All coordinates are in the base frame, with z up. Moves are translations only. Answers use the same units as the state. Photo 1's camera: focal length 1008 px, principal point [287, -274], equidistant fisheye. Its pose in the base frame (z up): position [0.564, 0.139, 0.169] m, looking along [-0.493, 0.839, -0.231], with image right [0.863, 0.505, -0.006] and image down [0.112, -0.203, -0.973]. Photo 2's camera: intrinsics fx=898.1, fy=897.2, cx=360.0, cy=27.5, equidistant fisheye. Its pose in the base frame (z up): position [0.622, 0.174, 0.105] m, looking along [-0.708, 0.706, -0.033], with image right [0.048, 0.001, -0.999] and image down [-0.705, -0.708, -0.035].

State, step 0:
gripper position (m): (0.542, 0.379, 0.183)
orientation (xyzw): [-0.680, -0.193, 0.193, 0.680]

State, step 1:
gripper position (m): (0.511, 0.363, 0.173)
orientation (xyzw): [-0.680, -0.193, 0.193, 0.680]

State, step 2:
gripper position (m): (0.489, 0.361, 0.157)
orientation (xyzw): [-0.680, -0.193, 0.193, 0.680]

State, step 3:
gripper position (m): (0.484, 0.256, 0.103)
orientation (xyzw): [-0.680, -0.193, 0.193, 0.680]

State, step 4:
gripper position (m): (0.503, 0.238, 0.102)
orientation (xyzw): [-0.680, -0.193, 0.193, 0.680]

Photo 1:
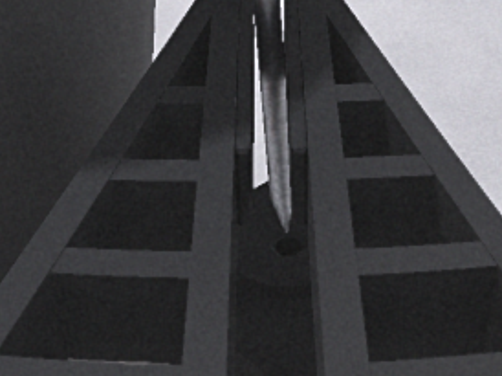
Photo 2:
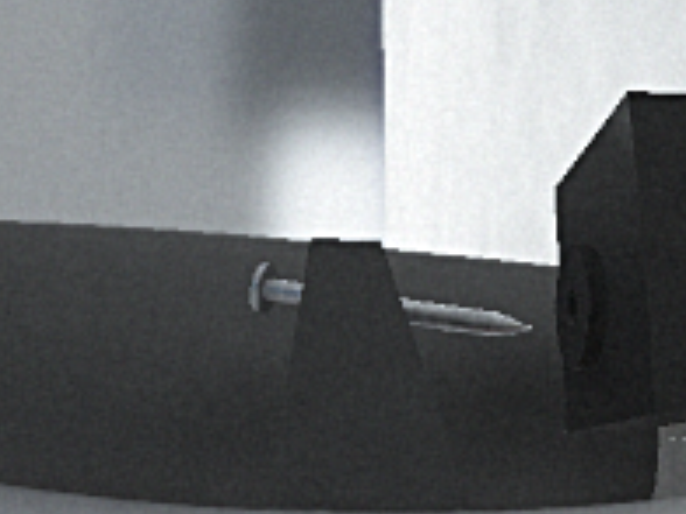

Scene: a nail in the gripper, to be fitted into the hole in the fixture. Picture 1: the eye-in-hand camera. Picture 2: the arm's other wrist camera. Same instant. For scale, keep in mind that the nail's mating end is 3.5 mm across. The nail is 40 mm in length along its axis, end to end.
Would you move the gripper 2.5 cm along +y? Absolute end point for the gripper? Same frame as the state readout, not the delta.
(0.503, 0.263, 0.102)

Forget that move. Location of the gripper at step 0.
(0.542, 0.379, 0.183)
